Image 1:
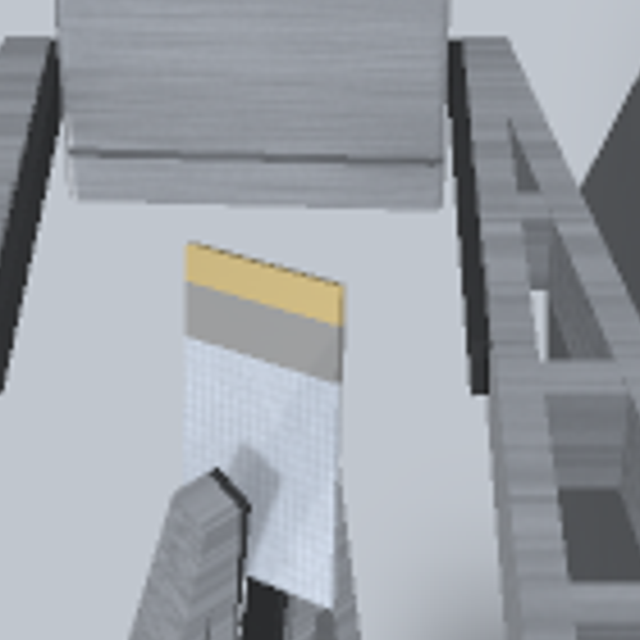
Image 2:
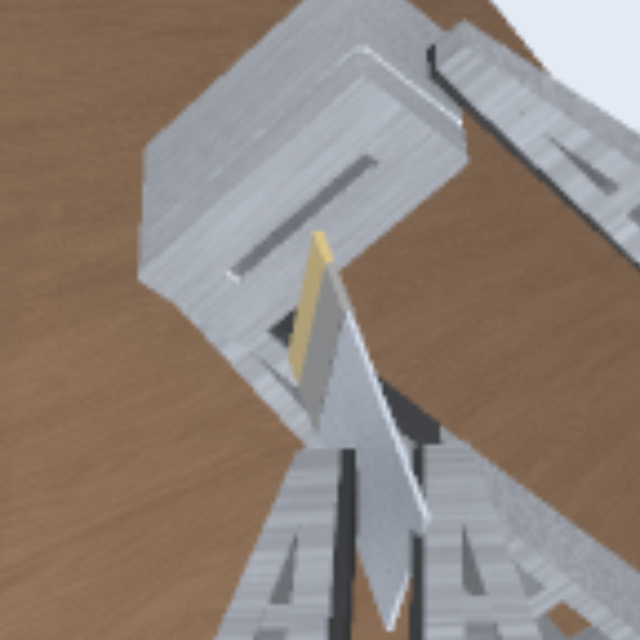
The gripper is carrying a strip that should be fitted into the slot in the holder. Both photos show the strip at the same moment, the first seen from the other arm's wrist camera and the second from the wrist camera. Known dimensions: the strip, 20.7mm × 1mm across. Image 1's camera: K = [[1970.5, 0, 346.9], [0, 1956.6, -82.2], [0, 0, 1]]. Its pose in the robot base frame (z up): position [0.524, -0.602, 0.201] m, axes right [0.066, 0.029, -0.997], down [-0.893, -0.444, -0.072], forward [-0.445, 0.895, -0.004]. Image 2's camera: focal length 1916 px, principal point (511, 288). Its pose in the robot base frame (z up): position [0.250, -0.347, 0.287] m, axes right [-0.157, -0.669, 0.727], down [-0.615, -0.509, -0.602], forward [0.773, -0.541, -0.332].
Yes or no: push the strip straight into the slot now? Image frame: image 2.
No. Tilt the strip's rear end 14 degrees left and 14 degrees towards the camera, pivoting on its tip. Turn it 37 degrees clockwise, as seen from its rear end. Then guide it straight in.
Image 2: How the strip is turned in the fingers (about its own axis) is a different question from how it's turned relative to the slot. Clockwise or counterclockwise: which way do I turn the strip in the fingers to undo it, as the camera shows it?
counterclockwise
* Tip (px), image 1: (263, 263)
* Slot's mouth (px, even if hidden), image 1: (261, 159)
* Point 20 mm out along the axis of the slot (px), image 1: (264, 322)
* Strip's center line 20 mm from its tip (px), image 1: (258, 452)
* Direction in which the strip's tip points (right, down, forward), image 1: [0.03, -0.99, -0.12]
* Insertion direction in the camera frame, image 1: [0.00, -0.90, -0.44]
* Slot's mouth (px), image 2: (301, 219)
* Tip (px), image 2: (304, 296)
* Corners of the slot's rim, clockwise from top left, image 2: (228, 272), (365, 155), (376, 163), (239, 280)
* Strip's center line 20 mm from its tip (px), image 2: (363, 457)
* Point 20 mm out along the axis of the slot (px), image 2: (306, 345)
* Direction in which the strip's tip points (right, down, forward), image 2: [-0.34, -0.77, 0.53]
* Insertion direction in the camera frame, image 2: [-0.11, -0.65, 0.75]
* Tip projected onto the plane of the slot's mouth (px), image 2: (300, 219)
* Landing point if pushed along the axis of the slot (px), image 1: (261, 159)
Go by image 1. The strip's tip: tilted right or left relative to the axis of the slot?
Right
